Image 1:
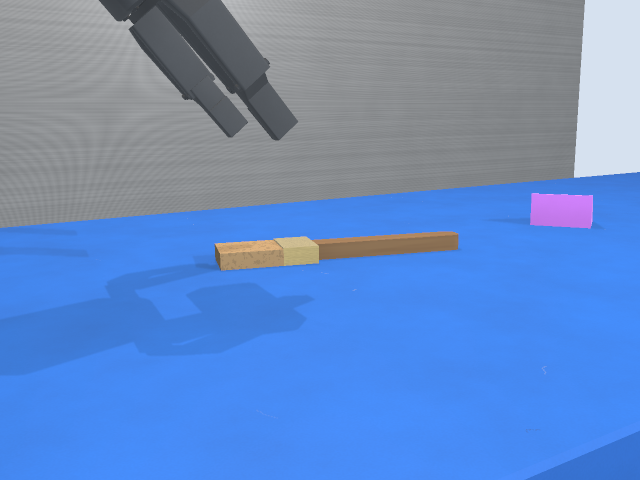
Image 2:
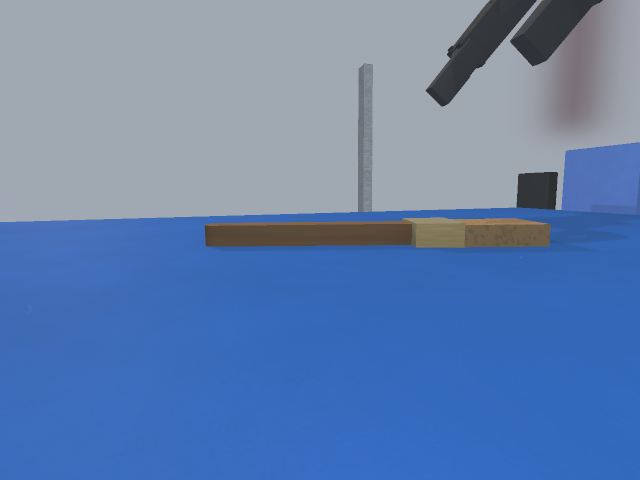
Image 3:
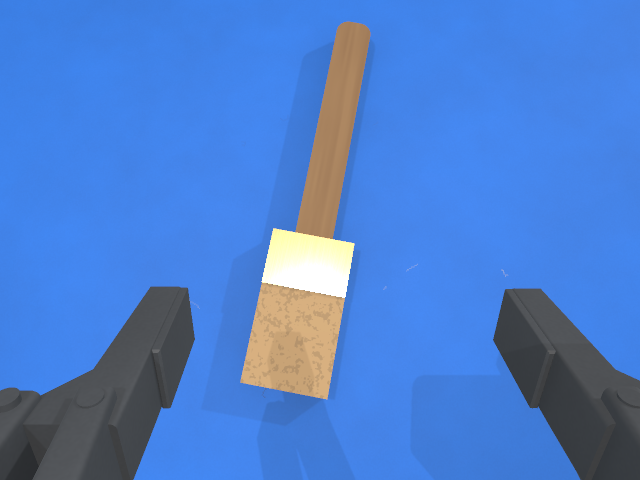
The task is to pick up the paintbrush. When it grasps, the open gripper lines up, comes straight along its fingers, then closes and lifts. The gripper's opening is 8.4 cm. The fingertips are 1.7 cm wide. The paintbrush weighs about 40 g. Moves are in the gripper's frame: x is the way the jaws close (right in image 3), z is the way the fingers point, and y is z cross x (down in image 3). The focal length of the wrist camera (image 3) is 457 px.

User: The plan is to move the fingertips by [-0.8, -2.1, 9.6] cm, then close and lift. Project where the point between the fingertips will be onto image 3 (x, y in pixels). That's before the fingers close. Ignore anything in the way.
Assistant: [316, 144]

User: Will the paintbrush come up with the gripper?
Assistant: No

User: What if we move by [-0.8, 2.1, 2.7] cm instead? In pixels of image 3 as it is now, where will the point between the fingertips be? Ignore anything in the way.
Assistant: [315, 317]

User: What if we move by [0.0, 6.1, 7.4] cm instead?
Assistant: [330, 325]

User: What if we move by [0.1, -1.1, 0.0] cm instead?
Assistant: [351, 279]

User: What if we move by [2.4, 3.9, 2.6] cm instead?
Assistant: [402, 357]
